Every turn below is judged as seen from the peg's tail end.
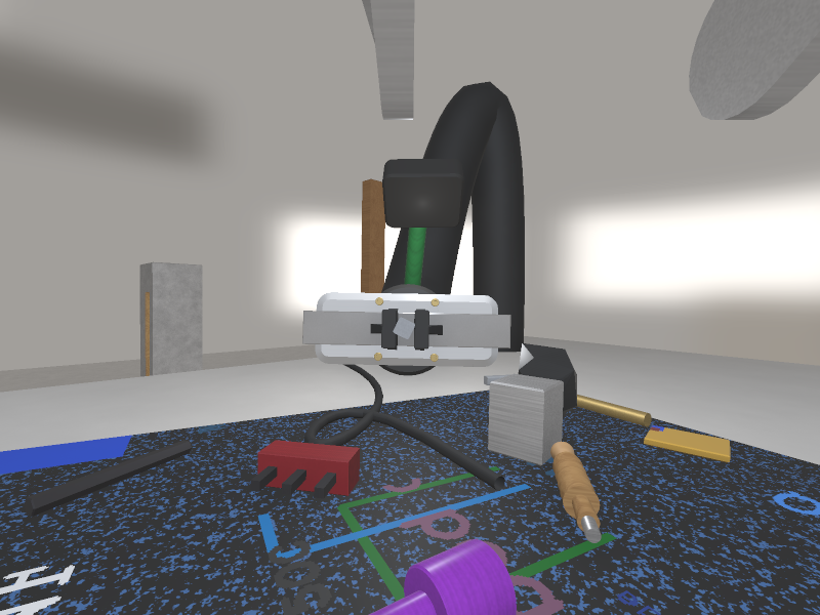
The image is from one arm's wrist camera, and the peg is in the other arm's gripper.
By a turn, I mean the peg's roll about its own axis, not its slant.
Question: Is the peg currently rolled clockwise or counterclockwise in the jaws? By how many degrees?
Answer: counterclockwise, 24 deg
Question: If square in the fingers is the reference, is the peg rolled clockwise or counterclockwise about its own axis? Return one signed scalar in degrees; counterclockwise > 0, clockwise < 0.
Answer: 24
